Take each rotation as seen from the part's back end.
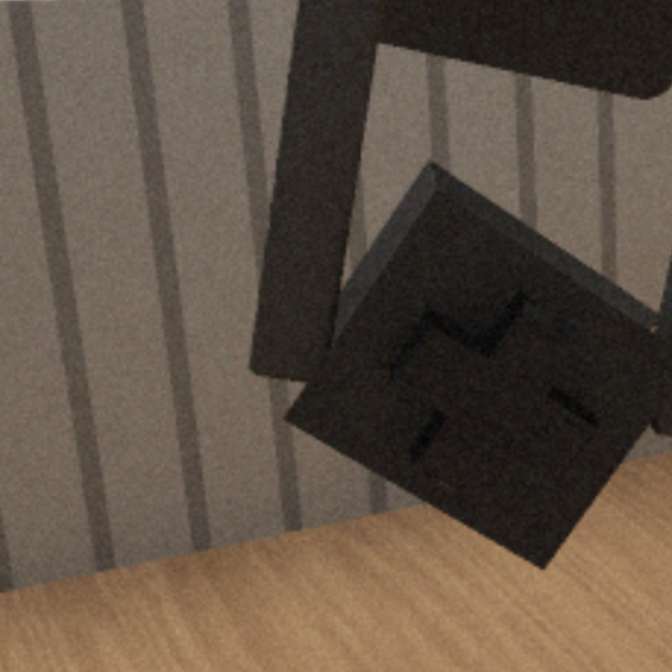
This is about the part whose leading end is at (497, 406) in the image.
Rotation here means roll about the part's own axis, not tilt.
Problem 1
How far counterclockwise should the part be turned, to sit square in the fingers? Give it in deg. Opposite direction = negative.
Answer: -24
